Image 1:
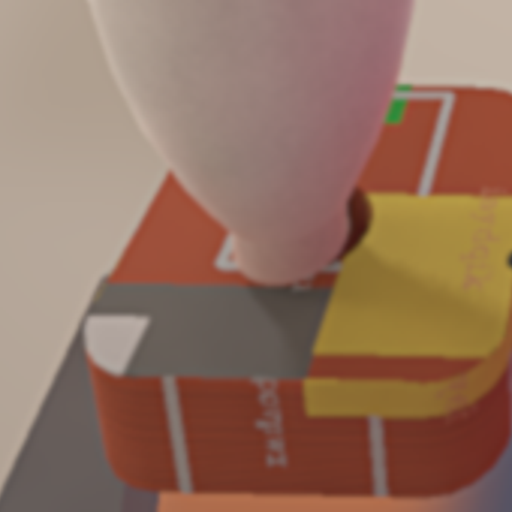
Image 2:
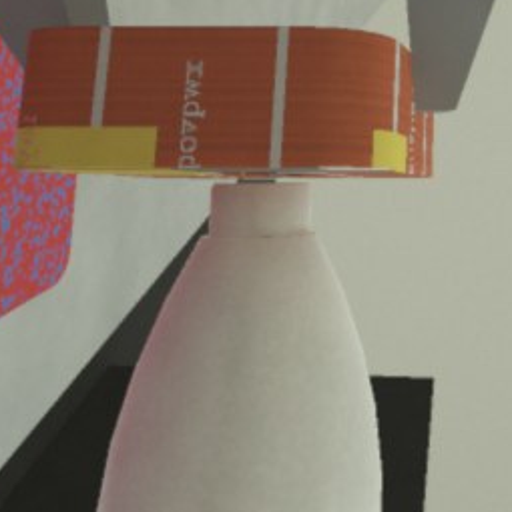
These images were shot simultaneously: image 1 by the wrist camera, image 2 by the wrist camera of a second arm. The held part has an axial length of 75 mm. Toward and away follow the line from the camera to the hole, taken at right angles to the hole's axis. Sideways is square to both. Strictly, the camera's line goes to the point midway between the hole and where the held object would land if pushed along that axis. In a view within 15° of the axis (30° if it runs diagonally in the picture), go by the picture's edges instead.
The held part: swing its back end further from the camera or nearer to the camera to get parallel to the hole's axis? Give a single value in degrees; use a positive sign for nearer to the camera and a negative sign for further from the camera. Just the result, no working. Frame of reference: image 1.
1.4

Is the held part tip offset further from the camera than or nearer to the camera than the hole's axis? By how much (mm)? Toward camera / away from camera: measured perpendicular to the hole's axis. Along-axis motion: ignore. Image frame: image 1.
3.2 mm nearer

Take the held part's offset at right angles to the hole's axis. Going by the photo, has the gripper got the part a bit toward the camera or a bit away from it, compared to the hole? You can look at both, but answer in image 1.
A bit toward the camera, 3.2 mm.

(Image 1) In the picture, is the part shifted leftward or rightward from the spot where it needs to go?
It's shifted leftward.

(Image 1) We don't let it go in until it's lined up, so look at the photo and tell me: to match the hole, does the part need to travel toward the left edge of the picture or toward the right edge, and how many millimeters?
Toward the right edge, 2.4 mm
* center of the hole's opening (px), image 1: [312, 223]
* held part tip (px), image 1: [291, 241]
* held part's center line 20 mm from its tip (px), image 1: [275, 91]
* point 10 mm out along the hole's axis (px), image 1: [305, 153]
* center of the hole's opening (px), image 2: [267, 174]
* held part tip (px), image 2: [262, 182]
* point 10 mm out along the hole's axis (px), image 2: [261, 249]
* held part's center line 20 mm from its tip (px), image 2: [255, 342]
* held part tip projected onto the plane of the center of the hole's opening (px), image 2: [263, 173]
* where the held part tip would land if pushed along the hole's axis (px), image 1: [292, 250]
